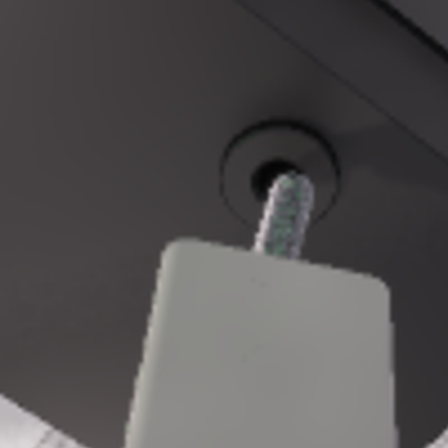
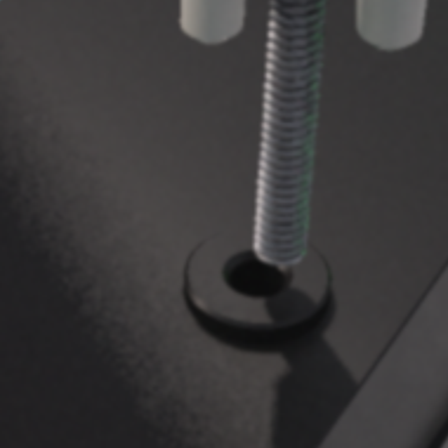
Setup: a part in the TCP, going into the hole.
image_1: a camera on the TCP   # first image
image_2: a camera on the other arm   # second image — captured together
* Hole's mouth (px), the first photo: (279, 183)
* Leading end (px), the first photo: (293, 190)
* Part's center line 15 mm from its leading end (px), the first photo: (276, 253)
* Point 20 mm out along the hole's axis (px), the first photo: (272, 270)
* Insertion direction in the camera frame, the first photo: [0.06, -0.58, 0.81]
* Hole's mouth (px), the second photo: (257, 273)
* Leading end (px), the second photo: (279, 251)
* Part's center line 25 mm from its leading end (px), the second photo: (296, 30)
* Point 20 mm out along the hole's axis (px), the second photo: (267, 118)
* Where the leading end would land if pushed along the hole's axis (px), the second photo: (277, 285)
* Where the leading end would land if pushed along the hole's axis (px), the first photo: (294, 171)
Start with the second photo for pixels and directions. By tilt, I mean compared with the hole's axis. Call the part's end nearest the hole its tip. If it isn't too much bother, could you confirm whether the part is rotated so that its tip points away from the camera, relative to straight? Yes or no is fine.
No
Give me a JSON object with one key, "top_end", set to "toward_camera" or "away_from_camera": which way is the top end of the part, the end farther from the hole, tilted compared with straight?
{"top_end": "away_from_camera"}
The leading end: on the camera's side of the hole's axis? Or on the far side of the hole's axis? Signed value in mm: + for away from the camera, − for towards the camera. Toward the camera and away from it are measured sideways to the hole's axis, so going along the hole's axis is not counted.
-1.4
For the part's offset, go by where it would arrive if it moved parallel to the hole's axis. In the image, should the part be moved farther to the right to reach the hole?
No
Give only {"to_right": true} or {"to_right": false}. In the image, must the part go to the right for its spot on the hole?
{"to_right": false}
